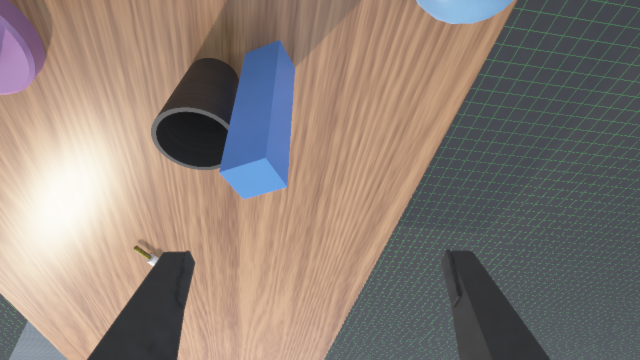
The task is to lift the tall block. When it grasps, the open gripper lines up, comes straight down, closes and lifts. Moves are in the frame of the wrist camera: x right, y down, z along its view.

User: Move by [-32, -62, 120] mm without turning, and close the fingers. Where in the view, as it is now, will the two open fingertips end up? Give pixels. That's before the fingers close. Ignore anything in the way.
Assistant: [203, 121] and [333, 121]

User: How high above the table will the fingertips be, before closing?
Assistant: 94 mm

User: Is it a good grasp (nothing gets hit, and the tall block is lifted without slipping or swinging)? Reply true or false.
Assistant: true

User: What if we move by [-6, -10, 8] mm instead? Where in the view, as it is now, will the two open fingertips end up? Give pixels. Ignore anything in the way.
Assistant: [184, 221] and [419, 221]

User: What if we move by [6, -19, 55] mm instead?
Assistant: [243, 191] and [419, 191]
